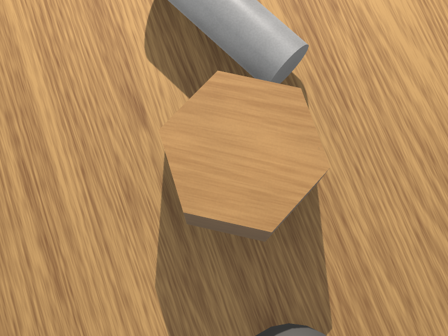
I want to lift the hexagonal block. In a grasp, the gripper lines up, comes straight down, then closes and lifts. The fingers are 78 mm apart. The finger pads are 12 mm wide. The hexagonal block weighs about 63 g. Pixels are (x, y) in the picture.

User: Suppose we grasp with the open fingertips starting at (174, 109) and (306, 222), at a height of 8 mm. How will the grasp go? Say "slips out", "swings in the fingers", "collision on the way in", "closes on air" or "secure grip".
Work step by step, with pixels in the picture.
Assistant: Way in: clear.
The fingers overlap it by 24 mm from their tips.
Width at the pads: 61 mm
Once gripped, the pads press on it head-on.
Weight: about 63 g
Center of mass: (241, 158), 2 mm horizontally from the middle of where it's gripped
The pads can hold that.
Answer: secure grip
